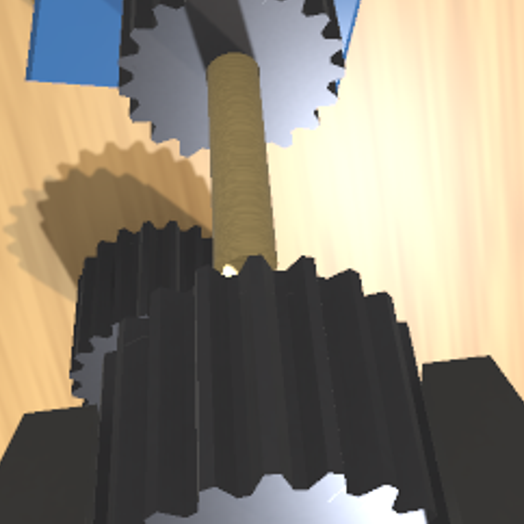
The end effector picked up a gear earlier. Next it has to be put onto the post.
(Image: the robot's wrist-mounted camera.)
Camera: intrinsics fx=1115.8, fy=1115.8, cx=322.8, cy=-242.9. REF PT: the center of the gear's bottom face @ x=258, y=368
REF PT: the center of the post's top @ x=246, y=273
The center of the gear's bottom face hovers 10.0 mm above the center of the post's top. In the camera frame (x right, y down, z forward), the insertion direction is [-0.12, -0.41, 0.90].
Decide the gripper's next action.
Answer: Move the gear 0.5 mm to the left. Then push it straight on.
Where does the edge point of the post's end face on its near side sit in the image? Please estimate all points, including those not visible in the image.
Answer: x=245, y=255
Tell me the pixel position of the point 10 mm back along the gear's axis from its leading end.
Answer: x=267, y=485
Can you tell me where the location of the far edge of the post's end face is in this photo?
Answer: x=247, y=290
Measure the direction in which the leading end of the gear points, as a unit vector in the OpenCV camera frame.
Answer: [-0.12, -0.41, 0.90]
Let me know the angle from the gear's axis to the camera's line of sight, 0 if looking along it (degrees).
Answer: 52.9 degrees
